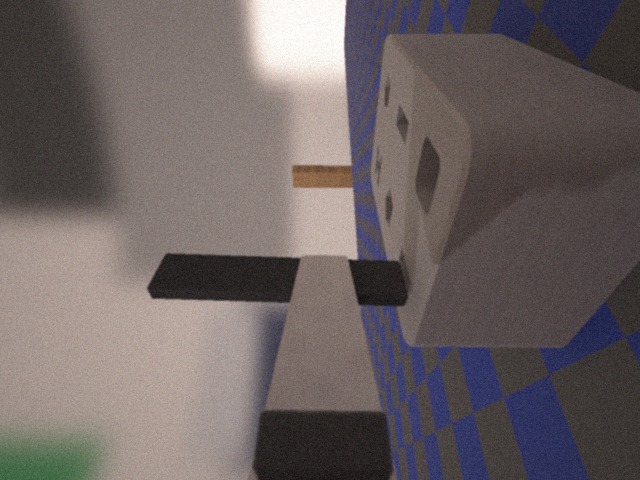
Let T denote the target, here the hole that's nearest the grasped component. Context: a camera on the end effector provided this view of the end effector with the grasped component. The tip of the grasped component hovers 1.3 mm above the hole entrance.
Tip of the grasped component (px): (402, 282)
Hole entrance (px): (404, 270)
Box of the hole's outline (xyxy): [398, 246, 411, 295]
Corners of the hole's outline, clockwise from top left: (401, 246), (411, 282), (407, 295), (398, 259)
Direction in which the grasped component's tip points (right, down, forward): [1.00, 0.03, 0.01]
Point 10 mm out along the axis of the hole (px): (374, 269)
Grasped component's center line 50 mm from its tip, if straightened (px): (250, 281)
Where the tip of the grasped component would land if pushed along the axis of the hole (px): (407, 282)
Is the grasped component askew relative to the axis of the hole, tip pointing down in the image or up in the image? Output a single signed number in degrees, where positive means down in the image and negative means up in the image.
1
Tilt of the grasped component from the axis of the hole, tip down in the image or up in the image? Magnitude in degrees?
Down, 1°
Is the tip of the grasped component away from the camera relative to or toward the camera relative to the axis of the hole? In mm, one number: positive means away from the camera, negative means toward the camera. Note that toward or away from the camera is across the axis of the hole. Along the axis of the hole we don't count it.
-3.1
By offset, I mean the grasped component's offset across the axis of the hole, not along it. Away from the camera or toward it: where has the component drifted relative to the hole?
Toward it
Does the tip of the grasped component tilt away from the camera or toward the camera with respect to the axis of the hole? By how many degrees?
Away, 2°
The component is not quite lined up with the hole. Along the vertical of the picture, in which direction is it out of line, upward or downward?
Downward
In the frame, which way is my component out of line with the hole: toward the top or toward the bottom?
bottom
